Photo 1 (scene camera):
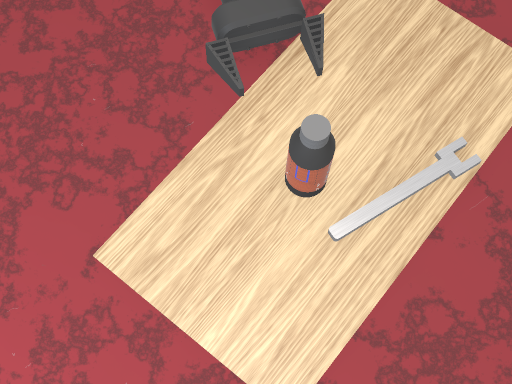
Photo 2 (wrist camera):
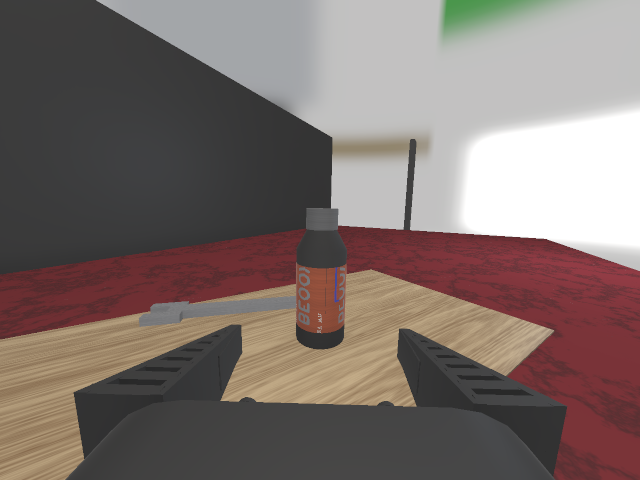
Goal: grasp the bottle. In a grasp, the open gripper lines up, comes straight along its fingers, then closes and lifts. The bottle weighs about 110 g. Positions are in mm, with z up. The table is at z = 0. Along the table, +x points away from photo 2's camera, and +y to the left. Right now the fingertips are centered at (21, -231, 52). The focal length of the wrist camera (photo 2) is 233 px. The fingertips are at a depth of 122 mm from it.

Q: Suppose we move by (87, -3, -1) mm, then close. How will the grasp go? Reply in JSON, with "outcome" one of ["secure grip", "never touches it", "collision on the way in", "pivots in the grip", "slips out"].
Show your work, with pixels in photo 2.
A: Open fingertips: (277, 284) and (368, 286)
Their height above the table: 51 mm
Way in: clear.
The fingers overlap it by 17 mm from their tips.
Width at the pads: 43 mm
Once gripped, the pads press on it about 15° from head-on.
Weight: about 110 g
Center of mass: (321, 282)
The pads can hold that.
Answer: {"outcome": "secure grip"}
